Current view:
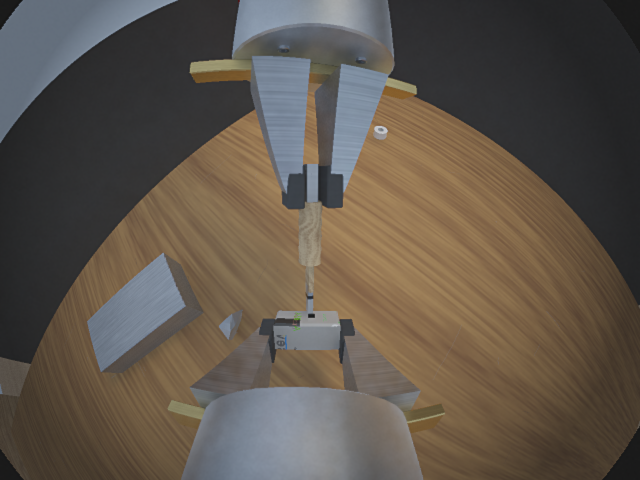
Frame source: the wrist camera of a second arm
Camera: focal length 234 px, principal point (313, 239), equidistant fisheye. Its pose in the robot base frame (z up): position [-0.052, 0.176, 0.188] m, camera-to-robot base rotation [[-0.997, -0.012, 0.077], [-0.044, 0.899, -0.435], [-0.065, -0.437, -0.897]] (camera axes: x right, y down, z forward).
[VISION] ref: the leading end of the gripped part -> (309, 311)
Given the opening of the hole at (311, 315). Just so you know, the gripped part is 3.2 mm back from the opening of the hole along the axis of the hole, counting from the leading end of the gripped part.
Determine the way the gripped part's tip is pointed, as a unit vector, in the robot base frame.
[0.02, 0.74, -0.67]

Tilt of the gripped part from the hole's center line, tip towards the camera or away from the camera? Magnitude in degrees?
8° away

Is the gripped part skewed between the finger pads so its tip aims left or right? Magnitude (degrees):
0°

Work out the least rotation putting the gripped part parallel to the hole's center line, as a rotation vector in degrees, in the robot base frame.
[8, 1, 1]

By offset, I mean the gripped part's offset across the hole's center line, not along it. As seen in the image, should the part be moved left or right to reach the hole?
Right
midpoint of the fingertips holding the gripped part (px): (311, 205)
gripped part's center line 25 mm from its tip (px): (309, 272)
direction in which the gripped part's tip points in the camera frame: [-0.01, 0.96, 0.29]
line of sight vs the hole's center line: 63°
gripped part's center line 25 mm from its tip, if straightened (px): (309, 269)
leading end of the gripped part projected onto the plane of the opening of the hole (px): (309, 315)
